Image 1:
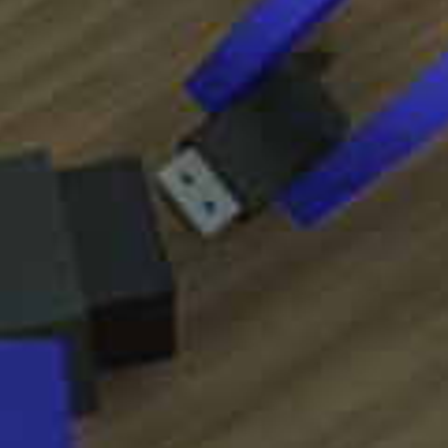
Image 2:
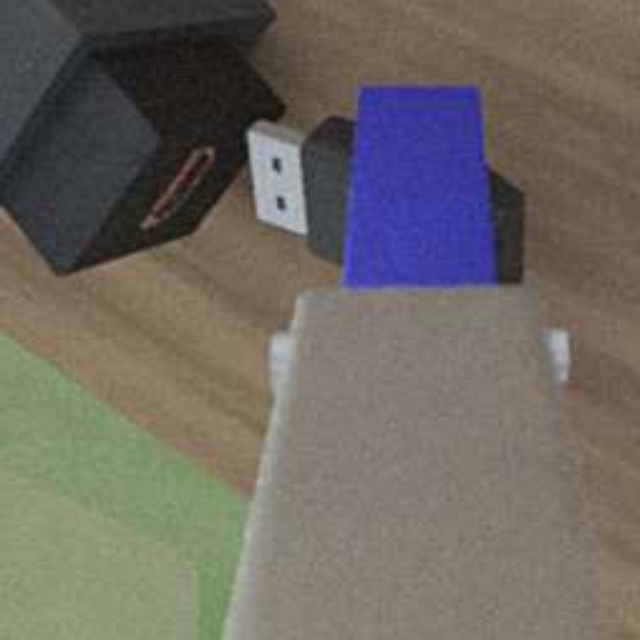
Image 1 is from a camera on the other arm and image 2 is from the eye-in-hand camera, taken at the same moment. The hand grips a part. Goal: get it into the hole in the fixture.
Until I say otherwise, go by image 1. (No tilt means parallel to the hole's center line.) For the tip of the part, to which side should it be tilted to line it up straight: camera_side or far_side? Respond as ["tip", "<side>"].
["tip", "far_side"]
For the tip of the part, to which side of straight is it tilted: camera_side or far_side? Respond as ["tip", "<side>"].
["tip", "camera_side"]
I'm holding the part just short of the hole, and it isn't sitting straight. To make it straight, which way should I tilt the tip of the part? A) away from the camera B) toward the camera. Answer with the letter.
A
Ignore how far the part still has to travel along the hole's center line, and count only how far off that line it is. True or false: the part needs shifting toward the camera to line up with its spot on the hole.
True
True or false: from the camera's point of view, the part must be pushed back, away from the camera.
False
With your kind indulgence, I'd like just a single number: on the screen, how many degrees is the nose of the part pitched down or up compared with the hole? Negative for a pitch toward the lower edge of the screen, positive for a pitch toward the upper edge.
-24°
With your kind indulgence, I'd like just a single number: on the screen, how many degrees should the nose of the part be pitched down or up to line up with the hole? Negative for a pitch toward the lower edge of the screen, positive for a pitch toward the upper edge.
+24°
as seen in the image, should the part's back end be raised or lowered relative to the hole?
it should be lowered.
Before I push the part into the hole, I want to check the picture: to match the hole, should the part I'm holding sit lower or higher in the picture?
lower
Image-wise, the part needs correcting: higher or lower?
Lower
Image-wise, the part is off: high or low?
High
